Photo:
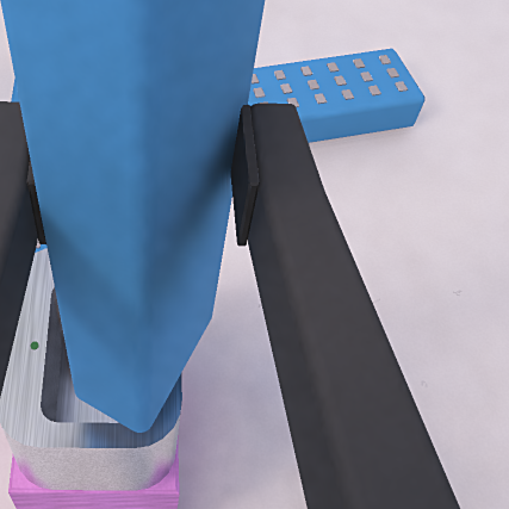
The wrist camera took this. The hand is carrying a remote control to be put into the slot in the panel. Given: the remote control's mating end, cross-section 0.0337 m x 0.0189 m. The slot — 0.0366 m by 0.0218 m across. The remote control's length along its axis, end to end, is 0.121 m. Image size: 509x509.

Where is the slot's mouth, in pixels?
(91, 346)
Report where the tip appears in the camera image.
(145, 352)
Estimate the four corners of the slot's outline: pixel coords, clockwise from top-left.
(52, 279), (136, 280), (135, 423), (38, 422)
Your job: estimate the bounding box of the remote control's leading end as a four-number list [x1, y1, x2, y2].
[79, 284, 207, 430]
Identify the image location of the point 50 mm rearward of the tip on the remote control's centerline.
(147, 231)
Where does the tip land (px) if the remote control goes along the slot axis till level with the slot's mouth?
(145, 370)
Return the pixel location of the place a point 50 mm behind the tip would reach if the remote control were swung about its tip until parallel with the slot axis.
(147, 228)
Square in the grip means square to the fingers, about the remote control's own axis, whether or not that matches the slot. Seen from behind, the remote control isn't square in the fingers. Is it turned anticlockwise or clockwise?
clockwise
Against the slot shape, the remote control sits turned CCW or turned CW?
CW
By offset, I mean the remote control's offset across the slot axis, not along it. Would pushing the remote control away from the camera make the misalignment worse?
No
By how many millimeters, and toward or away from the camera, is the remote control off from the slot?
7.0 mm toward the camera.
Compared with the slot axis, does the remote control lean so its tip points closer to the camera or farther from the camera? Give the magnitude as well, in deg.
Farther, 1°
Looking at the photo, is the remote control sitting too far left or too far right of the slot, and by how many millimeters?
Too far right, 12.6 mm
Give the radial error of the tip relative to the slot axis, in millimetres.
14.5 mm
